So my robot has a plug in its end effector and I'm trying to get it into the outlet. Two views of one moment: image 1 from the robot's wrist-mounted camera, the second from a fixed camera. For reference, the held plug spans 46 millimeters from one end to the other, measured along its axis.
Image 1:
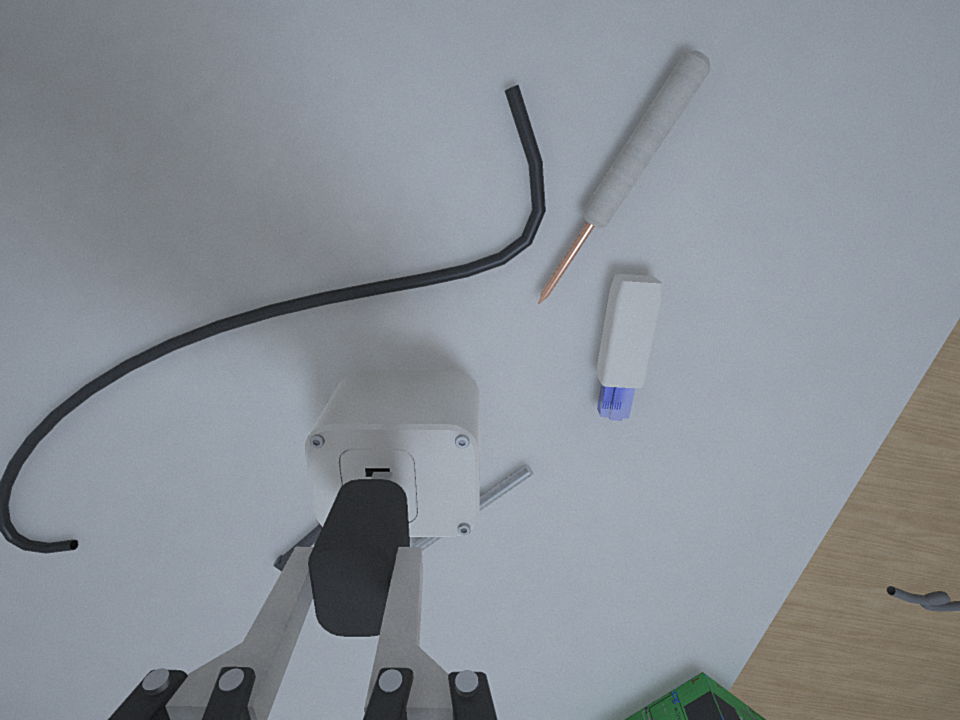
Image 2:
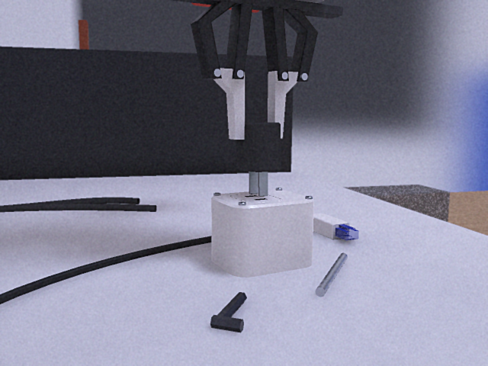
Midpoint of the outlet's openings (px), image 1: x=379, y=487
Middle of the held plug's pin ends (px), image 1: x=384, y=489
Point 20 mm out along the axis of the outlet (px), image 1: x=366, y=528
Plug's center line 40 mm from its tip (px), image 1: x=357, y=576
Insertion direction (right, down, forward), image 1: [0.01, -0.39, 0.92]
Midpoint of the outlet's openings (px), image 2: x=255, y=197
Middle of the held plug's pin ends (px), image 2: x=258, y=195
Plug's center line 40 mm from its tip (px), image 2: x=257, y=133
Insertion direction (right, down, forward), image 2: [0.00, 0.99, 0.16]
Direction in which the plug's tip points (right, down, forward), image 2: [0.01, 0.99, 0.11]
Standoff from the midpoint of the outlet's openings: 1.5 mm
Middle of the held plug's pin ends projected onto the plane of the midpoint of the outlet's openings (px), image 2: x=258, y=197
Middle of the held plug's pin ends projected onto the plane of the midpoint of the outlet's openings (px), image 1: x=385, y=486
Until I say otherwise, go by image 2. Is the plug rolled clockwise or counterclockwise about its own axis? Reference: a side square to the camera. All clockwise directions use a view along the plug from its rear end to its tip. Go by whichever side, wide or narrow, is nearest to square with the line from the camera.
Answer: Counterclockwise
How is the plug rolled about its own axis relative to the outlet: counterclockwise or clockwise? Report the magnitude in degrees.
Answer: 0°
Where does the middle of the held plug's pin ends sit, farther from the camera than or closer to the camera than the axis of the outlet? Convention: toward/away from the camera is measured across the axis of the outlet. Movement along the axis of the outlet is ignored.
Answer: Farther
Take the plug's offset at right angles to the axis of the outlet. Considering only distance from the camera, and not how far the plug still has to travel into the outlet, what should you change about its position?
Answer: Move it closer to the camera
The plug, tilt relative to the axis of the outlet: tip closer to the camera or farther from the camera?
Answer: Closer
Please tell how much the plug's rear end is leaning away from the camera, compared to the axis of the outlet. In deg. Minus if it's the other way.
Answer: 3
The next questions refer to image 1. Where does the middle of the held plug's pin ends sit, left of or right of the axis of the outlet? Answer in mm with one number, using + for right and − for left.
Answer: 1.9
